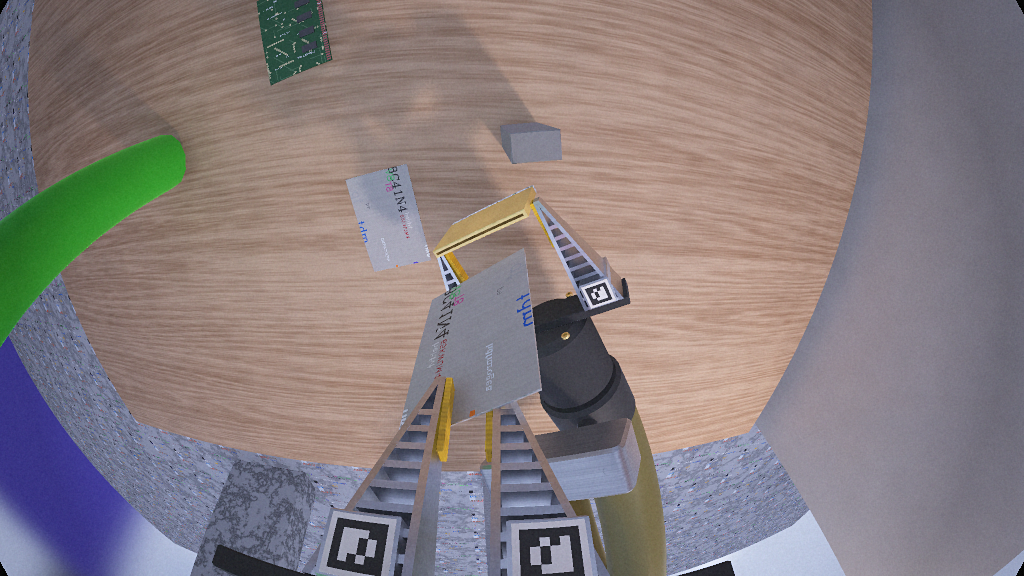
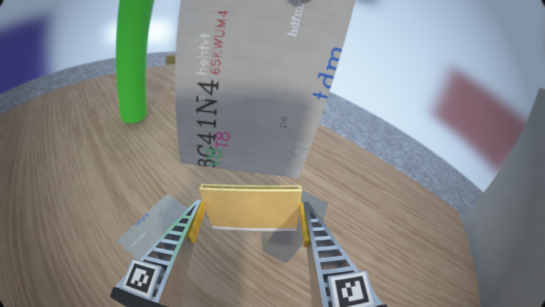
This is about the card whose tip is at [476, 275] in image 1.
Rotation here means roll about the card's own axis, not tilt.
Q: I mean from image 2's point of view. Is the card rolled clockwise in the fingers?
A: no
